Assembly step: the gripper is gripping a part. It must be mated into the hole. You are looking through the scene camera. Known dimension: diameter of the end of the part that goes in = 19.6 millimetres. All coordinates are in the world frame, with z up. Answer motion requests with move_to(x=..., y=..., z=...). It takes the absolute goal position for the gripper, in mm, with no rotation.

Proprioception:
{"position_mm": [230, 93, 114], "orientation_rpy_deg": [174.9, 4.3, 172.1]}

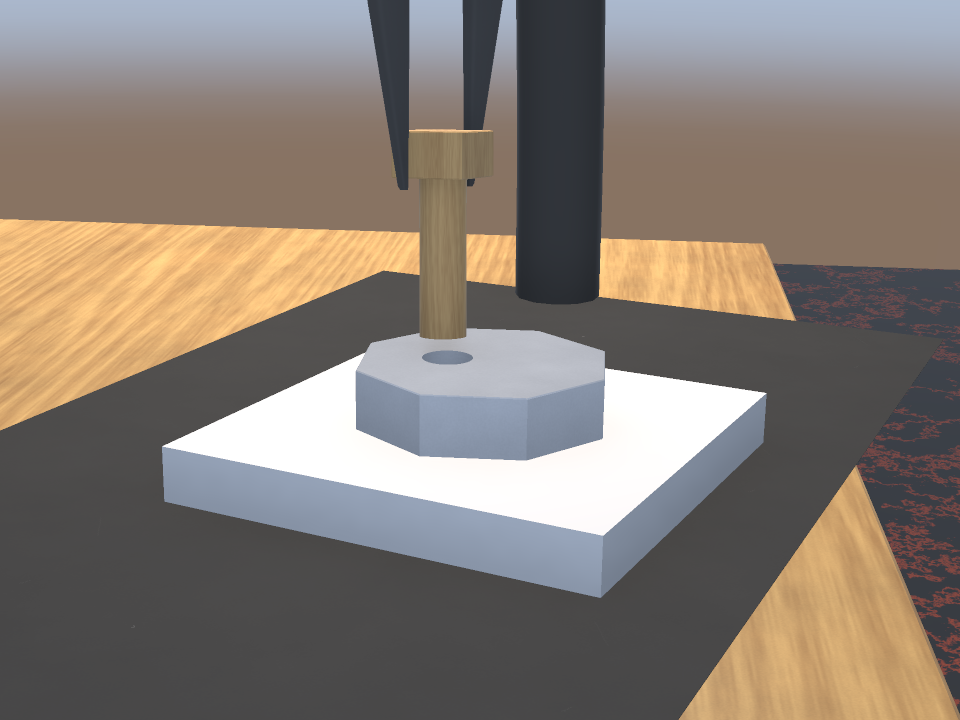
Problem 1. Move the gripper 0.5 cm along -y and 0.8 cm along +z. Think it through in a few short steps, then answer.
Now at [230, 93, 114]
Move by [0, -5, 8]
x: 230 + 0 = 230
y: 93 - 5 = 88
z: 114 + 8 = 122
=> move_to(x=230, y=88, z=122)
